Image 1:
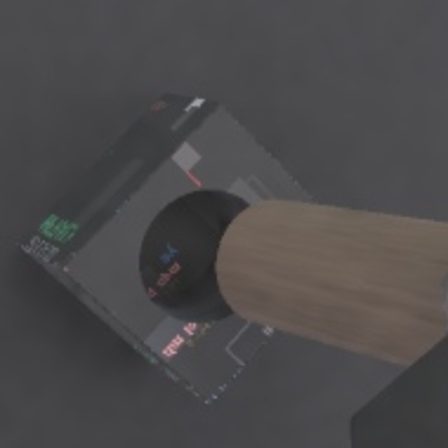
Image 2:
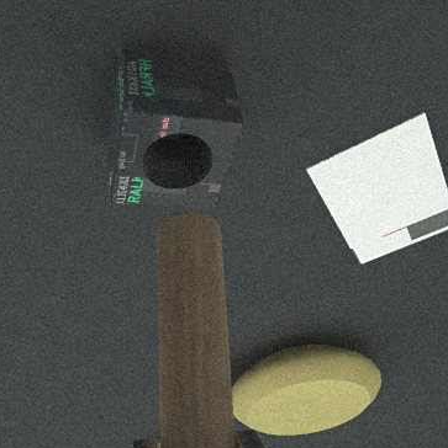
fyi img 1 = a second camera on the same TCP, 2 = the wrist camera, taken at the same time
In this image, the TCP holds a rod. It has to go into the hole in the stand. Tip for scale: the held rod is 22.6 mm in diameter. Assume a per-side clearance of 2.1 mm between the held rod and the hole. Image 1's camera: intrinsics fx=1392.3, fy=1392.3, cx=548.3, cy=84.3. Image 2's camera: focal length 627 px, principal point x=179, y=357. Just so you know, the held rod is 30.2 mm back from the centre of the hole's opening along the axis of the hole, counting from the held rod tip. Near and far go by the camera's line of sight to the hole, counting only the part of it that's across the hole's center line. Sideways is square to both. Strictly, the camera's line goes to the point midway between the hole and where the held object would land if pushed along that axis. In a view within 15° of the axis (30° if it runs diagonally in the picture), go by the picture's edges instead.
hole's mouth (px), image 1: x=206, y=256
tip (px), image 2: x=188, y=229
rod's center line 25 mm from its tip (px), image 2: x=191, y=289
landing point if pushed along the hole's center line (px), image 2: x=180, y=170
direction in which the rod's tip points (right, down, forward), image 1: [-0.64, -0.01, 0.77]
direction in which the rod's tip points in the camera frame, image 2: [-0.03, -0.90, 0.43]
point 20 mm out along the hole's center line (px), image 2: x=182, y=201

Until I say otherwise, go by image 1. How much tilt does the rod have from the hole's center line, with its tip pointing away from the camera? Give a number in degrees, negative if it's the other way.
-5

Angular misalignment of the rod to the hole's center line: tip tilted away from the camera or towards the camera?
towards
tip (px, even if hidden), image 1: x=270, y=260
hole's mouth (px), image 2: x=177, y=162

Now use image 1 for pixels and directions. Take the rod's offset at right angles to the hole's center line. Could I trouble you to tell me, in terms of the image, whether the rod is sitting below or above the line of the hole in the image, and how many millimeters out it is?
Above, 3.9 mm

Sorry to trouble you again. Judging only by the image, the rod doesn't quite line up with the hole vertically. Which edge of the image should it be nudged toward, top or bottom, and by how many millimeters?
Bottom, 3.9 mm

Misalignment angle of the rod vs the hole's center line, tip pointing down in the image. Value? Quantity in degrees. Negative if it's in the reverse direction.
+5
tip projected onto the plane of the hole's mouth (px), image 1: x=211, y=237
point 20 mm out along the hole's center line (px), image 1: x=243, y=272
